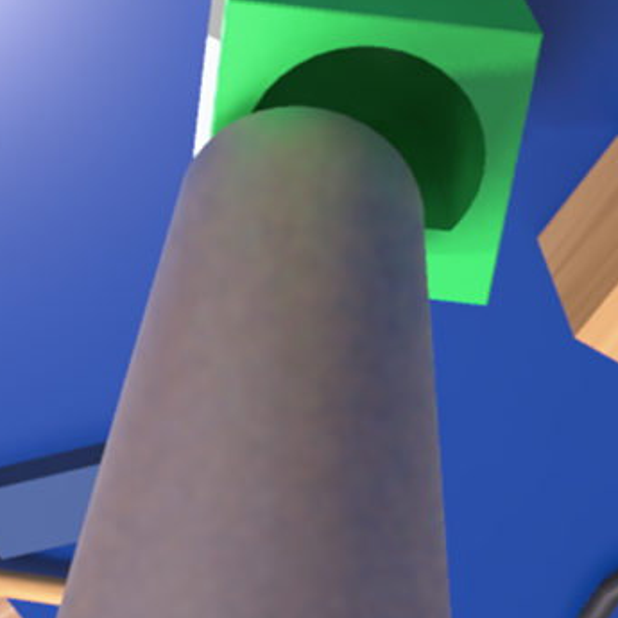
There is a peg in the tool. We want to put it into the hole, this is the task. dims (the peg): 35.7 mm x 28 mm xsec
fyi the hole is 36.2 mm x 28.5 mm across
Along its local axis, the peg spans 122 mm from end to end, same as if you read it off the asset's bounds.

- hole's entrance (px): (362, 158)
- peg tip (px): (299, 218)
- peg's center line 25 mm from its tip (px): (288, 317)
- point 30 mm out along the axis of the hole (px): (379, 268)
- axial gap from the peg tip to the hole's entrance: 6.5 mm
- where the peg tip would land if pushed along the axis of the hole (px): (298, 196)
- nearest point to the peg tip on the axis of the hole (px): (365, 179)
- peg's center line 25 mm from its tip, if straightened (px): (304, 317)
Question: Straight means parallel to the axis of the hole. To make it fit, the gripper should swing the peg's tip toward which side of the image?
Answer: Left
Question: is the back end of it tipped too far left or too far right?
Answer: left
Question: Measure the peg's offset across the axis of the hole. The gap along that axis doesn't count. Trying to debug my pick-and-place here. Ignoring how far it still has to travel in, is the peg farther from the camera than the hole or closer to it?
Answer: Farther
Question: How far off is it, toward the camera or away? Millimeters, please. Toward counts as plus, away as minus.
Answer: -5.4 mm
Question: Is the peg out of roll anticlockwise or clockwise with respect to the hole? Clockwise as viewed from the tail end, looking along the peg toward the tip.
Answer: anticlockwise
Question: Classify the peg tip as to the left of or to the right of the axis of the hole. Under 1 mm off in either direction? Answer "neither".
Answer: left
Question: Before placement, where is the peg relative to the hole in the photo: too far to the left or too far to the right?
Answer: It's too far to the left.
